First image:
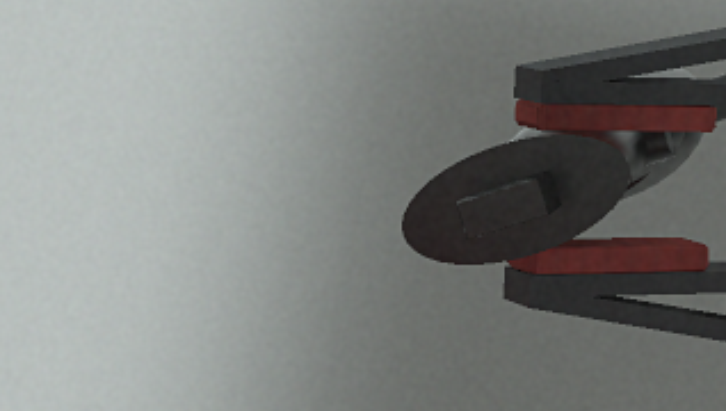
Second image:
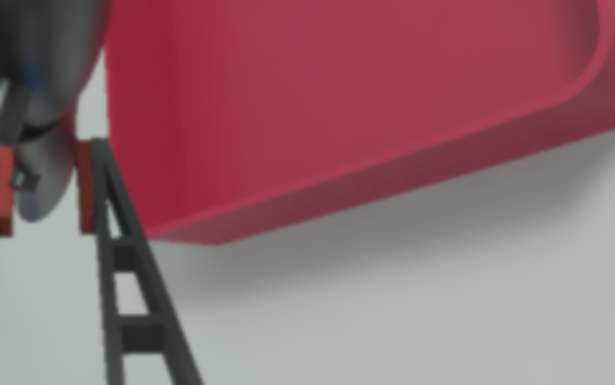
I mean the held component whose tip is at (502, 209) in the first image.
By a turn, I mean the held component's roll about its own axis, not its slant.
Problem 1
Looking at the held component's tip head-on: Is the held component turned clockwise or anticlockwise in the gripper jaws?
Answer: anticlockwise
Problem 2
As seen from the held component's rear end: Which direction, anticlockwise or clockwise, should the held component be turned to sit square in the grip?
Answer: anticlockwise
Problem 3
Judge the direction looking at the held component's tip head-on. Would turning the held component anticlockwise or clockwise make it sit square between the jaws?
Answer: clockwise
